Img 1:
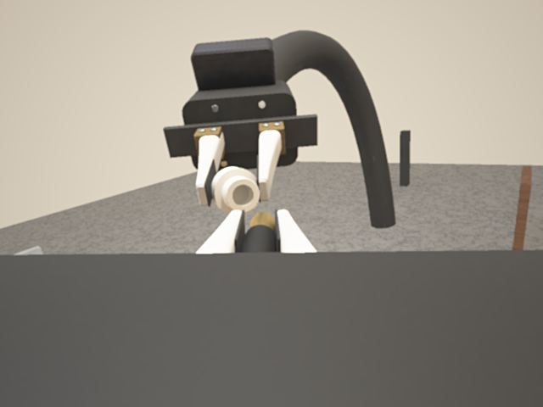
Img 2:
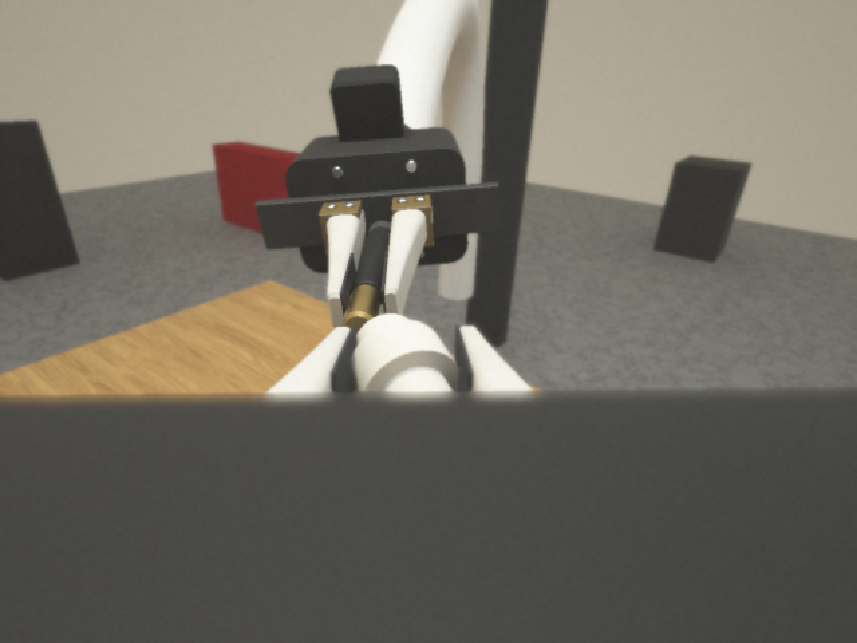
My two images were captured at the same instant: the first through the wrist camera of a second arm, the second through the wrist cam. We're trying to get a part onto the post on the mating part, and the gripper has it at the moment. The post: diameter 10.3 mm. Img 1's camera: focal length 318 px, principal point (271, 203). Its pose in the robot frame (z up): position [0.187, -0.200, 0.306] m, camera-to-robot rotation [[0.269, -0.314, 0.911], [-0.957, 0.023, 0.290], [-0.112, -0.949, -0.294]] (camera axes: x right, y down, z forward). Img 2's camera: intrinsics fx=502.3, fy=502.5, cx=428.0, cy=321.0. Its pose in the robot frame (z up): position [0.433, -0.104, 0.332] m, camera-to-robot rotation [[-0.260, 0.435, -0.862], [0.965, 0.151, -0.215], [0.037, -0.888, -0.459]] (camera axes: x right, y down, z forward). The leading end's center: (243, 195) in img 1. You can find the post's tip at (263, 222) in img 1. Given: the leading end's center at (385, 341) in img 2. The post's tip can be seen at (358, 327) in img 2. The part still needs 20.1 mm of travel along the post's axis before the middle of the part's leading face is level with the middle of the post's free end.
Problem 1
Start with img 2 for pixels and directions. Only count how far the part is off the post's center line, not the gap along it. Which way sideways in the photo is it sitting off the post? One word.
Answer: right
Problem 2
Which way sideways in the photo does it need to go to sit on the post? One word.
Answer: left
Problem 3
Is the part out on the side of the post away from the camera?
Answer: No
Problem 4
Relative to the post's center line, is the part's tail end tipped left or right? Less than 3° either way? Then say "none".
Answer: right
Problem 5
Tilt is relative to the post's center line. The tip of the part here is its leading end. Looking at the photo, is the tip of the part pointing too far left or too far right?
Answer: It's pointing too far left.
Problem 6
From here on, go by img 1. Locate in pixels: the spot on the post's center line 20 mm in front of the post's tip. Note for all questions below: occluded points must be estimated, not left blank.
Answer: (265, 210)
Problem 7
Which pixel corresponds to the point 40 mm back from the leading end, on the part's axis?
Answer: (226, 186)
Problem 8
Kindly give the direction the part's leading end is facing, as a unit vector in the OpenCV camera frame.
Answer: [0.33, 0.15, -0.93]
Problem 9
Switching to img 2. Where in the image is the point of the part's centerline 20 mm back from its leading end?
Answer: (409, 388)
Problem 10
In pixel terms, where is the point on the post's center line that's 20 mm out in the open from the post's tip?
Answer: (348, 365)
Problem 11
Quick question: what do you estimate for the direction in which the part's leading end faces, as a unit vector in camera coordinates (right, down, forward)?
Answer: [-0.35, -0.52, 0.78]
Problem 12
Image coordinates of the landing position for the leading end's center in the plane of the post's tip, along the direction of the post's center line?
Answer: (391, 304)
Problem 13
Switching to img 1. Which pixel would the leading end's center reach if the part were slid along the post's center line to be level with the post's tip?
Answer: (237, 206)
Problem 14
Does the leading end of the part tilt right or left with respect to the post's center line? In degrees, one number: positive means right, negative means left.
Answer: +18.4
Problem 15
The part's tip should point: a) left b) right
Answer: a
